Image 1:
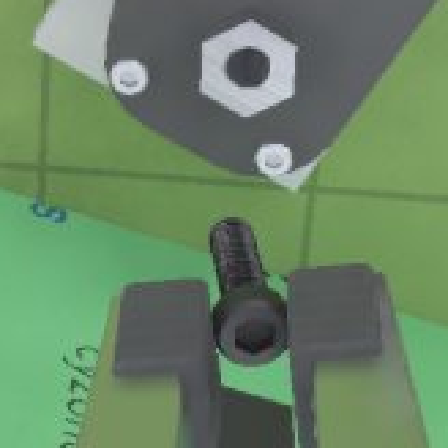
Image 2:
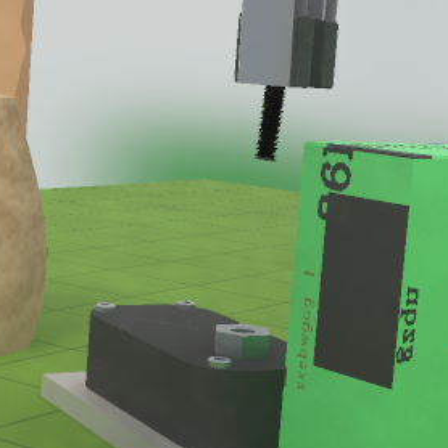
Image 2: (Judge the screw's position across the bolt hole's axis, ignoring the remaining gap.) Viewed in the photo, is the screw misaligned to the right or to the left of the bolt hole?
Right
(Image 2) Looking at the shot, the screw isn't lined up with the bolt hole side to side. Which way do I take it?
Left
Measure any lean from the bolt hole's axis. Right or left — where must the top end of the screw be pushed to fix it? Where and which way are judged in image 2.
It must be pushed to the left.
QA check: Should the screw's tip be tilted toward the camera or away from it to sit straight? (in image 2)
The tip should be tilted 6° away from the camera.
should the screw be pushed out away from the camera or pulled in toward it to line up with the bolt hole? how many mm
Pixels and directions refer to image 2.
pushed out away from the camera, 3 mm
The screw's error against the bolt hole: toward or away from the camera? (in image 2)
Toward
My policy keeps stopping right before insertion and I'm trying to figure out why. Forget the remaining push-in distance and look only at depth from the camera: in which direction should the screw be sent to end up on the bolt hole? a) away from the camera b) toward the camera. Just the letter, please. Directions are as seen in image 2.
a
